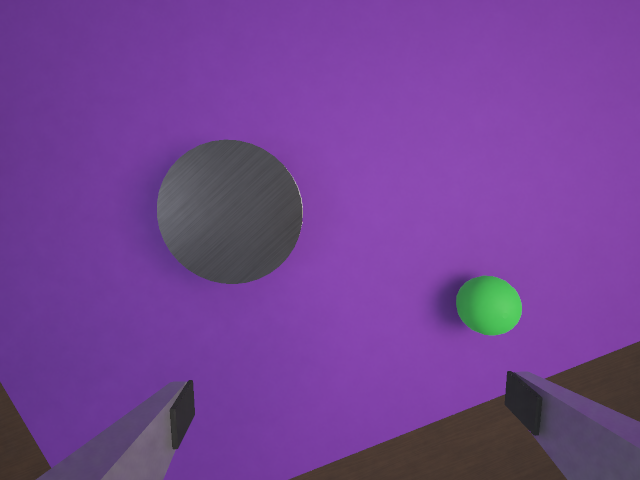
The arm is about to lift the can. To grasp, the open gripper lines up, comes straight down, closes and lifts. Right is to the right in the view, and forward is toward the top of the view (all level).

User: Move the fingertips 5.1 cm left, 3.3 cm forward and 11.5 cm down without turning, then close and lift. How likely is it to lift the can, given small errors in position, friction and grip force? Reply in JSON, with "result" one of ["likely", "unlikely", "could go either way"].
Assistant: {"result": "likely"}

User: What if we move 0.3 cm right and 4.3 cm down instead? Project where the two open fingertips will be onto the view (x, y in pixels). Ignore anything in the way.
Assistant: [231, 339] and [455, 334]
